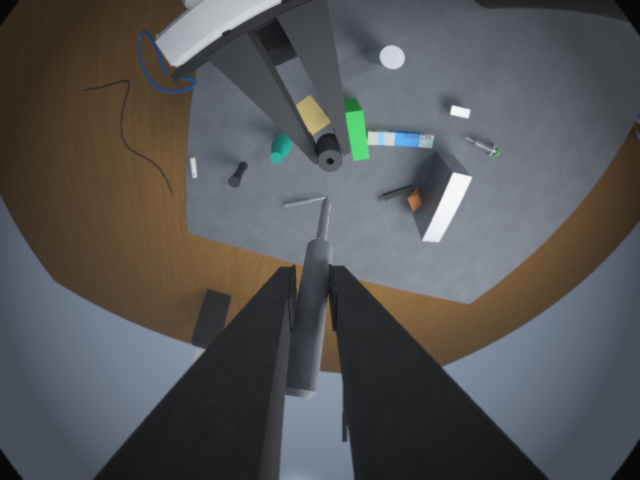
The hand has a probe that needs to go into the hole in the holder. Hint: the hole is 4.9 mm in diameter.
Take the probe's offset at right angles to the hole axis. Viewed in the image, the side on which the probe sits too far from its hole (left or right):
Left
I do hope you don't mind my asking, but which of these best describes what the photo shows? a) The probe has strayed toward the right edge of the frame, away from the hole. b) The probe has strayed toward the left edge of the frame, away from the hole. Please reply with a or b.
b
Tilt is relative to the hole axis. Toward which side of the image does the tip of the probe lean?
Right
